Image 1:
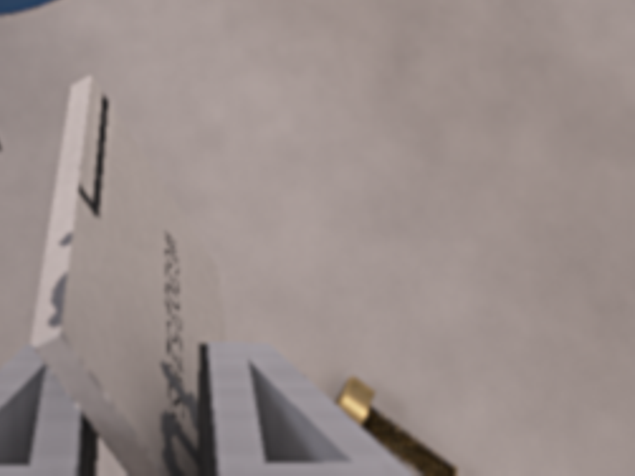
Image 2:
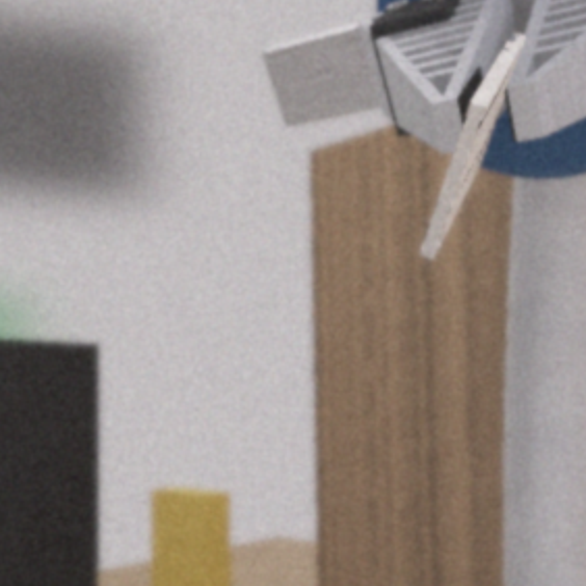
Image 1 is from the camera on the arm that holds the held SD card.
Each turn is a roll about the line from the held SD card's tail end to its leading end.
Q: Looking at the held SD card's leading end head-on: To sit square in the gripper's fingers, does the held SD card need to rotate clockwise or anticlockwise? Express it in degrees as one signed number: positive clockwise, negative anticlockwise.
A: -30
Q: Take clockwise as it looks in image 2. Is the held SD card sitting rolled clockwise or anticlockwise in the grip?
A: Clockwise
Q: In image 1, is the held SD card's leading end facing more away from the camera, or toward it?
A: Away
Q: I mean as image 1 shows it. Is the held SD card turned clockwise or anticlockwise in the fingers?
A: Anticlockwise
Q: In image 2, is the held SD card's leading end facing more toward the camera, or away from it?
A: Toward
